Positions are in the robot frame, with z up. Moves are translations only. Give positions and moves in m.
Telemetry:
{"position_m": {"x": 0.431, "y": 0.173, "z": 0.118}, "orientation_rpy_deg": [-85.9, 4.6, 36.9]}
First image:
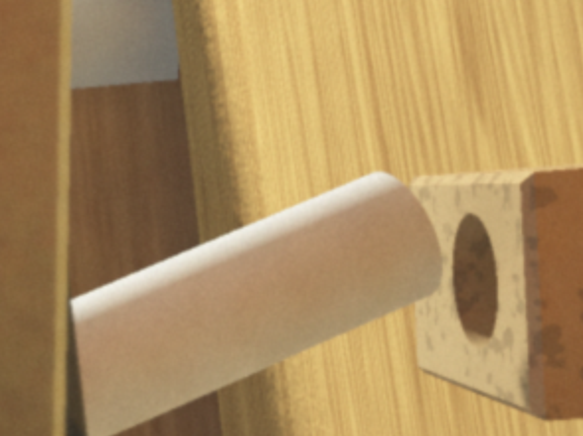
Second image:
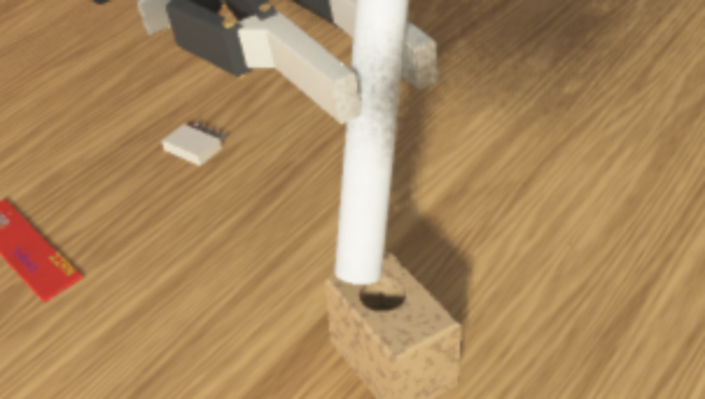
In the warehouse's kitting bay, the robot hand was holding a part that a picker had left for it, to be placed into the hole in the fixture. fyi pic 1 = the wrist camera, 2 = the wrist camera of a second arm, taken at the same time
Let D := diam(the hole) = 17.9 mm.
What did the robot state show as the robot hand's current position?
{"x": 0.431, "y": 0.173, "z": 0.118}
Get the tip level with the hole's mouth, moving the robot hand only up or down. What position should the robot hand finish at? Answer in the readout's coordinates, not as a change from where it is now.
{"x": 0.431, "y": 0.173, "z": 0.107}
